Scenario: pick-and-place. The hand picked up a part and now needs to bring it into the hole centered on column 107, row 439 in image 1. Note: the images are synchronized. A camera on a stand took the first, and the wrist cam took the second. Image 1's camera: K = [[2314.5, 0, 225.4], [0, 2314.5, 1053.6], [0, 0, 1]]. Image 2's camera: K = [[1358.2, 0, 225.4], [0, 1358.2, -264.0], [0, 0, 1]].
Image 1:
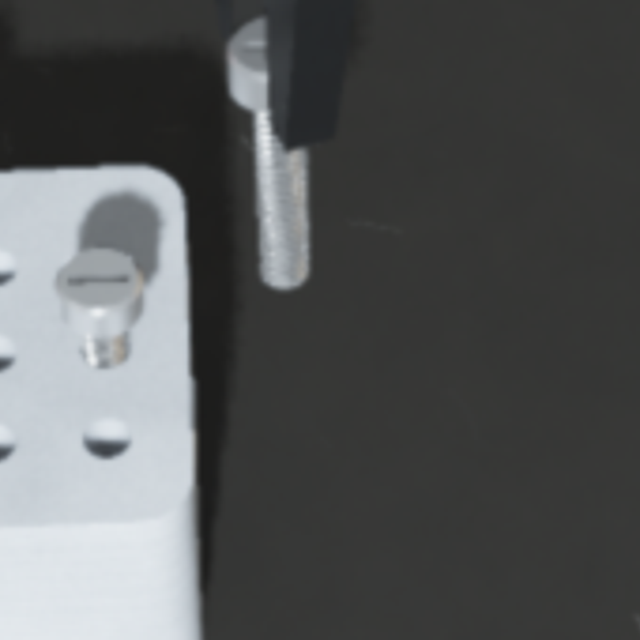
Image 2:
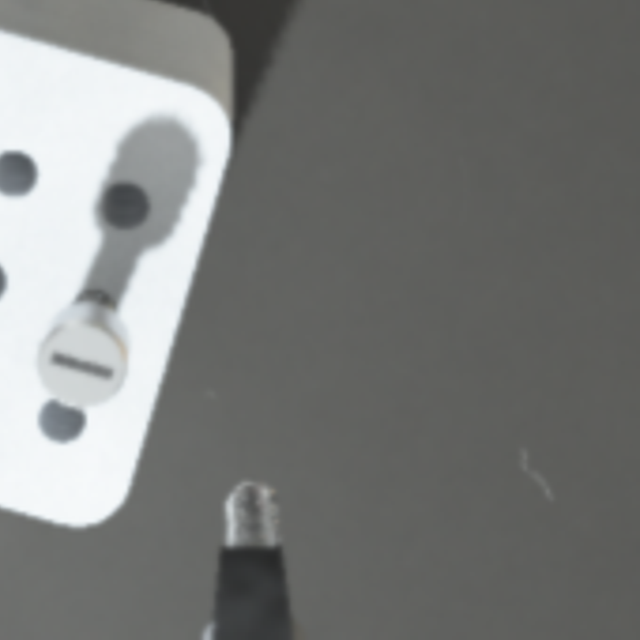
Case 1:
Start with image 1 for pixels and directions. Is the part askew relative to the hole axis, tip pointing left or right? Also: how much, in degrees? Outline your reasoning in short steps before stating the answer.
Tip at (285, 272)
10 mm back along its center line: (282, 207)
If it were straight, that would be at (284, 211)
The difference has a component of 1.7 px left
At about 8.28 px/mm, that's 1.7 / 8.28 = 0.2 mm
Its tail end leans asin(0.2 / 10) = 1° that way, so its tip points right
=> right, 1°
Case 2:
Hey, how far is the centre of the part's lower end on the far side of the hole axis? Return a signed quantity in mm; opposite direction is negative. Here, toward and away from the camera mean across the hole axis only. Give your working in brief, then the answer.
Image 1: tip at (285, 272), hole at (107, 439)
Image 2: tip at (252, 504), hole at (62, 420)
Let g be the gap along the axis, d the offset away from image 1's camera, and s the offset to the right in image 1
s ≈ 23.8 mm
In image 1 it looks 17.8 mm out along the axis: 0.65 g + 0.76 d - 0.04 s = 17.8
In image 2 it looks 4.2 mm out along the axis: 0.52 g - 0.86 d + 0.04 s = 4.2
Solving: g = 19.5 mm, d = 8.0 mm
=> 8.0
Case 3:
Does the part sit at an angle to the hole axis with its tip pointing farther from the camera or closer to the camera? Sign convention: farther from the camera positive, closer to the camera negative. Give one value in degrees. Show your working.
Tip at (285, 272)
10 mm back along its center line: (282, 207)
If it were straight, that would be at (284, 211)
The difference has a component of 4.6 px farther from the camera
At about 6.18 px/mm, that's 4.6 / 6.18 = 0.7 mm
Its tail end leans asin(0.7 / 10) = 4° that way, so its tip points closer to the camera
=> -4
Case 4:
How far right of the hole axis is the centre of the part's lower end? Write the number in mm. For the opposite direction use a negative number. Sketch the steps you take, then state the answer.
Tip at (285, 272), hole at (107, 439)
Gap along the axis ≈ 19.7 mm
Pushed straight in, it lands at (285, 381)
Its miss has a component of 180.9 px right
Scale that way ≈ 7.6 px/mm
Offset = 180.9 / 7.6 = 23.8 mm
=> 23.8
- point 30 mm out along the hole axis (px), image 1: (89, 270)
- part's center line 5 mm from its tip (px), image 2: (253, 528)
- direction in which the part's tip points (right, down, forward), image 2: [0.01, 0.01, 1.00]
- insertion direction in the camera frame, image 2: [0.01, -0.07, 1.00]
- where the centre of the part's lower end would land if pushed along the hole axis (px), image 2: (251, 411)
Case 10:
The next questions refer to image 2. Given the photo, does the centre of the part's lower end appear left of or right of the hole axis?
right
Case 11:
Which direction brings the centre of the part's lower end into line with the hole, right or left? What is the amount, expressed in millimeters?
left, 24.8 mm
